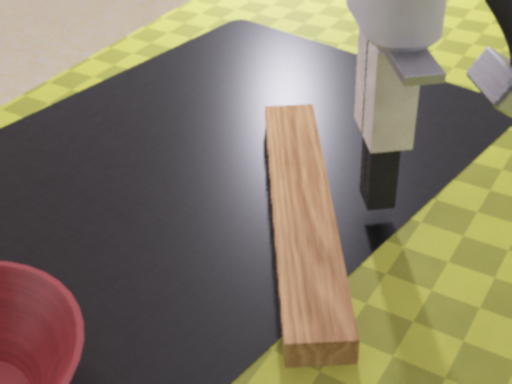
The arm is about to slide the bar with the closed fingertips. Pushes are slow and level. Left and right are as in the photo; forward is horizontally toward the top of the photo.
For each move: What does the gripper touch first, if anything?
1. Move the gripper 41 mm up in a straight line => Nothing
